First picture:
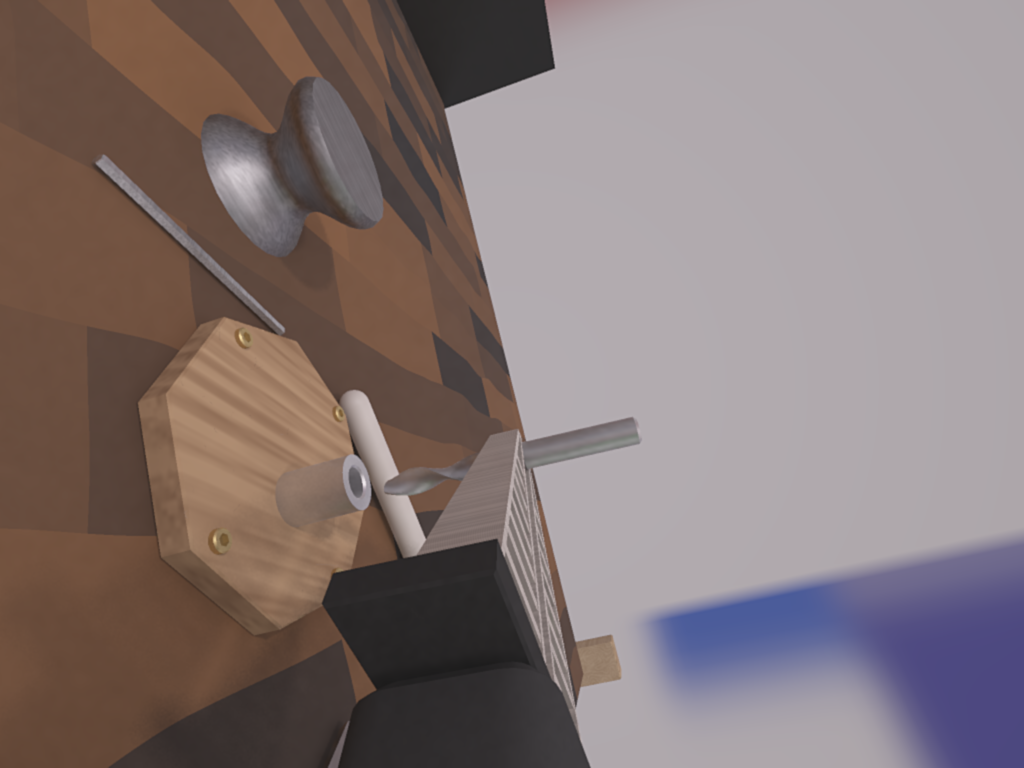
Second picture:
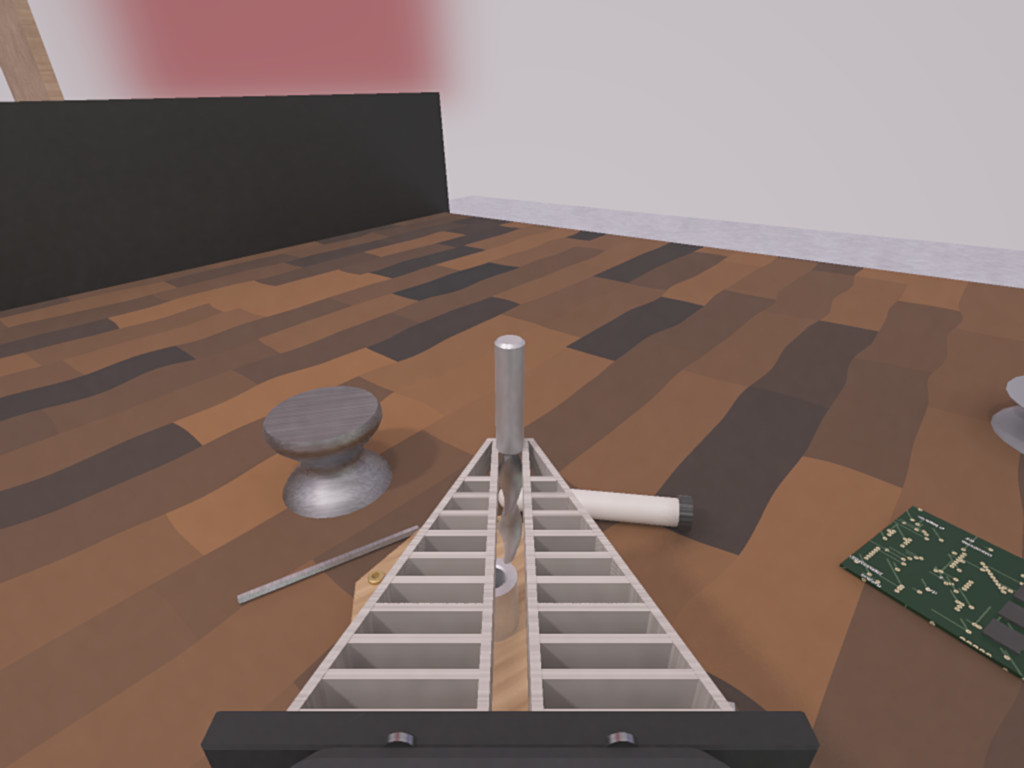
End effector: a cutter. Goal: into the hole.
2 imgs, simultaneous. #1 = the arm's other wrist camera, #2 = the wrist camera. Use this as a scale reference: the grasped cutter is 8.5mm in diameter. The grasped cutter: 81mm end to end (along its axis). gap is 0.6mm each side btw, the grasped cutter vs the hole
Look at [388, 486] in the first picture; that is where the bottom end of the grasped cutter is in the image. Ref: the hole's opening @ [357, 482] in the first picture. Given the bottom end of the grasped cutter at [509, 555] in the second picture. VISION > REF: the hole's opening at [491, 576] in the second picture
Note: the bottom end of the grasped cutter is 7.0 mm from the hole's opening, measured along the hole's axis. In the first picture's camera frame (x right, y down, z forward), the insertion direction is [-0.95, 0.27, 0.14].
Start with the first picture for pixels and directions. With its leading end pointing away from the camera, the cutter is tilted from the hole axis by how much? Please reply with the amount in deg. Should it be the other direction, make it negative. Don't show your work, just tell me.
-1
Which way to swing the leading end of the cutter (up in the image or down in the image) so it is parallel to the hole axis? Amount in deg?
Down, 2 degrees
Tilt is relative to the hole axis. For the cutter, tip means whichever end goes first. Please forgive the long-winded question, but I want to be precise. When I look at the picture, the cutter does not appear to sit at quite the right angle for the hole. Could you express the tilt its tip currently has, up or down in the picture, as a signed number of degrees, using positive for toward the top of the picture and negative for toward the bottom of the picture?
+2°
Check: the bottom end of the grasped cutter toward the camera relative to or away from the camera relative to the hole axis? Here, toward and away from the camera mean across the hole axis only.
Away
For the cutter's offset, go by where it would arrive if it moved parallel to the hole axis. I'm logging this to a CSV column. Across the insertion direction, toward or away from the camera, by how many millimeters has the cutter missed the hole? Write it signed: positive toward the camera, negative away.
-6
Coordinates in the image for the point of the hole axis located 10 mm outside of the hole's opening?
[386, 474]
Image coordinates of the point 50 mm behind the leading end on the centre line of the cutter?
[539, 452]
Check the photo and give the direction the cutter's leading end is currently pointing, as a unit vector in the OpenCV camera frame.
[-0.96, 0.24, 0.13]
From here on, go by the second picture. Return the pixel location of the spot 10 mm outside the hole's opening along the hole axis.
[490, 555]
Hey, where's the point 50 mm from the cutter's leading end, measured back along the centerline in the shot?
[509, 434]
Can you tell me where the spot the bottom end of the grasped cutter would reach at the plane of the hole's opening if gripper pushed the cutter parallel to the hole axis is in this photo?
[510, 570]
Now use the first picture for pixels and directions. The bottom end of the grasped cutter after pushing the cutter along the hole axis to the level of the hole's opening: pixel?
[368, 492]
